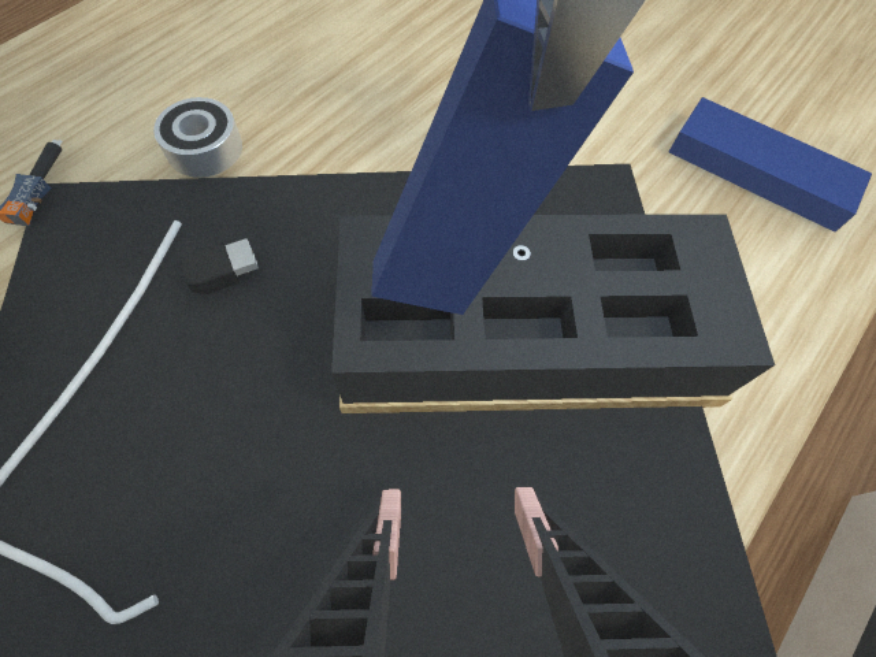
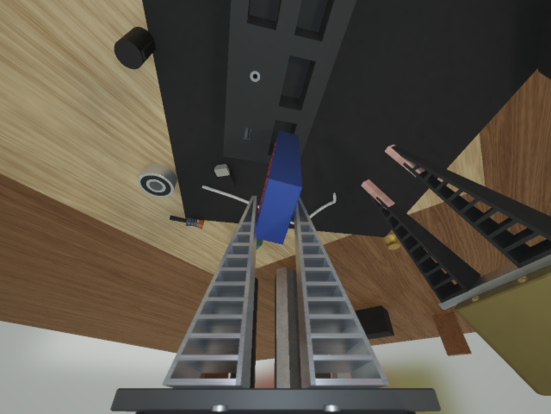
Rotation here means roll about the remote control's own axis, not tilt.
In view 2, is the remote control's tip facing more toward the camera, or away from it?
Away
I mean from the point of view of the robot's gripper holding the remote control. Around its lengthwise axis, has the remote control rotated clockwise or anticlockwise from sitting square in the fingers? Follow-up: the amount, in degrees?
Clockwise, 14°
